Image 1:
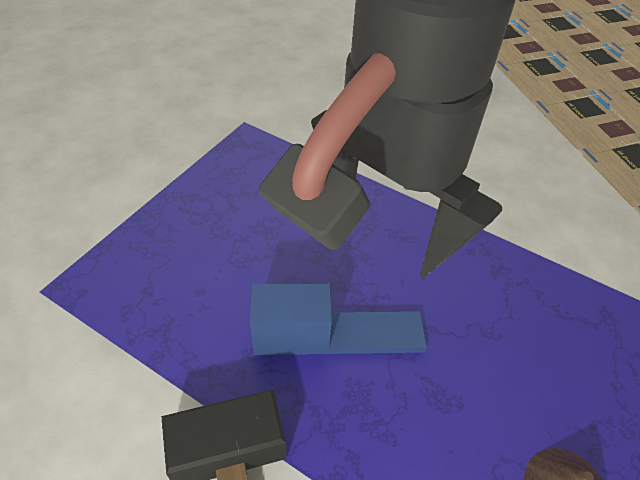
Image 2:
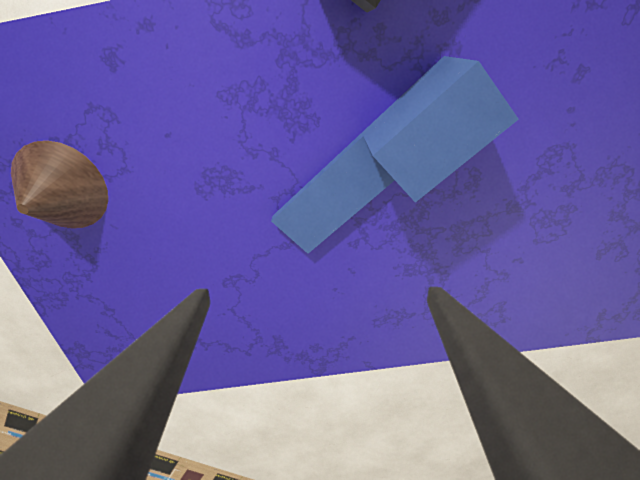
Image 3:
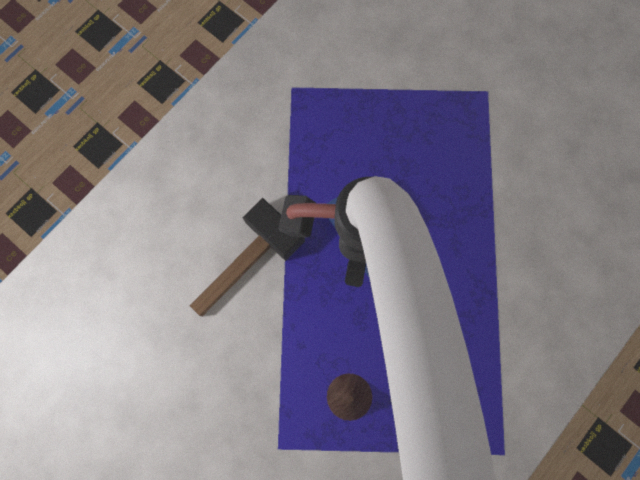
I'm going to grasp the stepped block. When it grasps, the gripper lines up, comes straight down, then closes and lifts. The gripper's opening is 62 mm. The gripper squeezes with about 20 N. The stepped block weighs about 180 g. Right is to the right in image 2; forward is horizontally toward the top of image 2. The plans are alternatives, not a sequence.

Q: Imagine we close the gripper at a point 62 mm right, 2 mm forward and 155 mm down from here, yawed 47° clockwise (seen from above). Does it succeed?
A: Yes.

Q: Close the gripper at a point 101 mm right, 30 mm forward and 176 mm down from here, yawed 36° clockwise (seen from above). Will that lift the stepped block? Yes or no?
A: No

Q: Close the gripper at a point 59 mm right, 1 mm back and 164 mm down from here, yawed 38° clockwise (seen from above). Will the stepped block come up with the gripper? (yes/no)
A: yes
